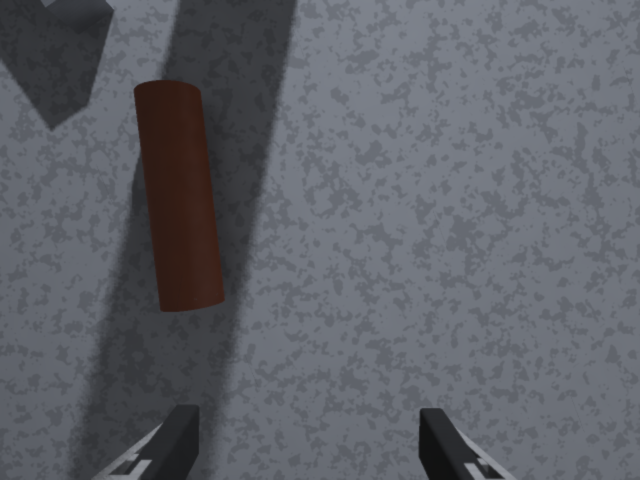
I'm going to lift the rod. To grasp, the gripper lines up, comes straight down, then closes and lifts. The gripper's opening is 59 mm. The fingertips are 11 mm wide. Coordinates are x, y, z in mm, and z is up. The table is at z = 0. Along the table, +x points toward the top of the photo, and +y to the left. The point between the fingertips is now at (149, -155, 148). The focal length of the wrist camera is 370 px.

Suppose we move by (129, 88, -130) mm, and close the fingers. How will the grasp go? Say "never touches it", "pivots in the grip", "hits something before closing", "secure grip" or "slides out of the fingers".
secure grip

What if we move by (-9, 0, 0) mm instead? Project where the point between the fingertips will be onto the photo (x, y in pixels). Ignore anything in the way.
(309, 463)

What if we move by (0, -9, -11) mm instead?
(339, 410)

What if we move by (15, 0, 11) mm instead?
(309, 397)

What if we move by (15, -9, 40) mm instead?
(362, 475)
